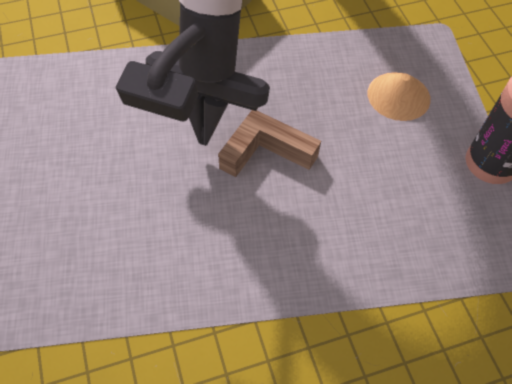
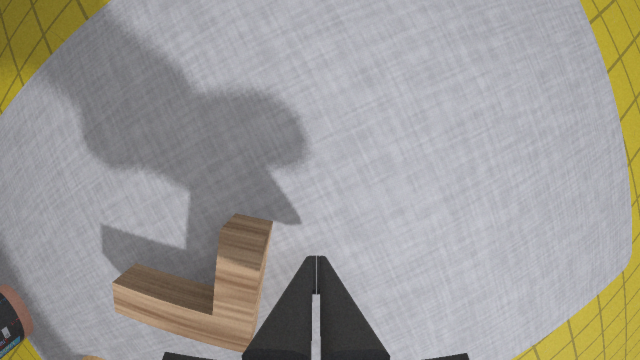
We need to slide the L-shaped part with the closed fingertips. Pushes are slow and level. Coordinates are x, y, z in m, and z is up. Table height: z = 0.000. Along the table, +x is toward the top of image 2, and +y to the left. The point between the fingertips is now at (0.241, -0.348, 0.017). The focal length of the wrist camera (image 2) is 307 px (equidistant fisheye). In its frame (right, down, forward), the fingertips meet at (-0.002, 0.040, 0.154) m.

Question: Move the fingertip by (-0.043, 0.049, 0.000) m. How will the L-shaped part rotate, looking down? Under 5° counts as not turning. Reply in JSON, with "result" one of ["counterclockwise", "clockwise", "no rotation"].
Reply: {"result": "clockwise"}

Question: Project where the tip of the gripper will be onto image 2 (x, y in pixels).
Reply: (232, 322)

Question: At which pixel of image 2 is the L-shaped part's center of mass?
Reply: (204, 294)
